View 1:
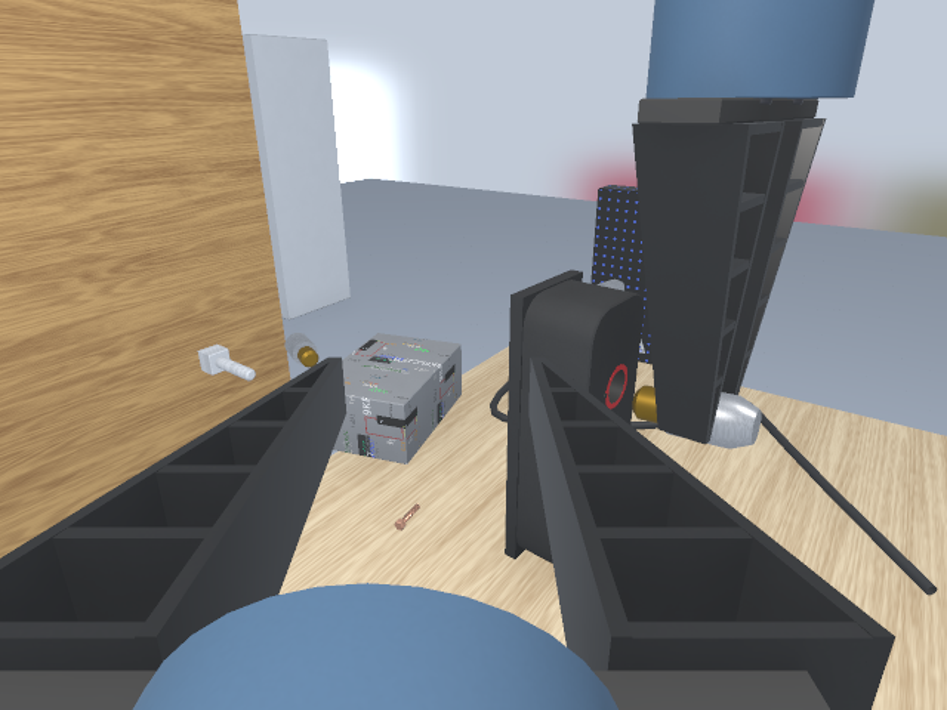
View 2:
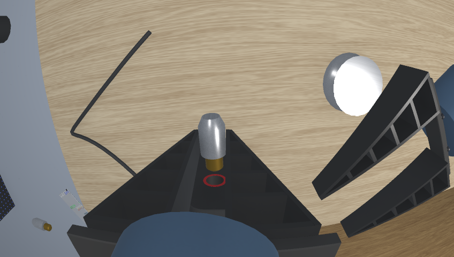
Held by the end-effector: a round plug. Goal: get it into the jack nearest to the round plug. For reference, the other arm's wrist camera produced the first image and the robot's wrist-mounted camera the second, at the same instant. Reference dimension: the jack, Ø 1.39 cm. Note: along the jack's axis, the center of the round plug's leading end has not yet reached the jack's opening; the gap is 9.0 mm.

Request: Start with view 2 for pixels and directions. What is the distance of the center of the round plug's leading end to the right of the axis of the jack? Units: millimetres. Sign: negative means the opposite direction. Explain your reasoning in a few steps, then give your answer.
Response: Tip at (214, 168), jack at (214, 180)
Gap along the axis ≈ 9.0 mm
Pushed straight in, it lands at (215, 177)
Its miss has a component of 0.3 px right
Scale that way ≈ 1.28 px/mm
Offset = 0.3 / 1.28 = 0.2 mm
Answer: 0.2
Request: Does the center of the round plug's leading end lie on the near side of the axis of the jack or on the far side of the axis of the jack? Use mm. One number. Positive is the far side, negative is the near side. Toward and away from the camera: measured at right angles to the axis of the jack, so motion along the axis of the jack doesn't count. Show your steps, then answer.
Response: View 2: tip at (214, 168), jack at (214, 180)
View 1: tip at (637, 401), jack at (616, 386)
Let g be the gap along the axis, d the offset away from view 2's camera, and s the offset to the right in view 2
s ≈ 0.2 mm
In view 2 it looks 9.4 mm out along the axis: 0.84 g + 0.54 d = 9.4
In view 1 it looks 3.0 mm across the axis (down is positive): 0.86 d + 0.51 s = 3.0
Solving: g = 9.0 mm, d = 3.4 mm
Answer: 3.4
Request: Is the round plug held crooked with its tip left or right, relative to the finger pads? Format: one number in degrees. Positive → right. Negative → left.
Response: 2
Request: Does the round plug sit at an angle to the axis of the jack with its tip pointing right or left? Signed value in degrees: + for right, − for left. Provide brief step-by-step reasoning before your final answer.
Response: Tip at (214, 168)
30 mm back along its center line: (212, 133)
If it were straight, that would be at (213, 131)
The difference has a component of 2.0 px left
At about 1.4 px/mm, that's 2.0 / 1.4 = 1.4 mm
Its rear end leans asin(1.4 / 30) = 3° that way, so its tip points right
Answer: 3
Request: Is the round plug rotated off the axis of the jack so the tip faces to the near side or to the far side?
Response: far side
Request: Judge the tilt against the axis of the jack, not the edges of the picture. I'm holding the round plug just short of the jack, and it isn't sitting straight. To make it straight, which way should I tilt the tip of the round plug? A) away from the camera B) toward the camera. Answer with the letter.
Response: B
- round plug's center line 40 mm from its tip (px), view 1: (747, 425)
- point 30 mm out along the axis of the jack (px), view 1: (692, 410)
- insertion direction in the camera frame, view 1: [-0.77, -0.25, 0.58]
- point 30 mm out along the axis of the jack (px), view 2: (213, 145)
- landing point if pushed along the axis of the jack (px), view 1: (615, 394)
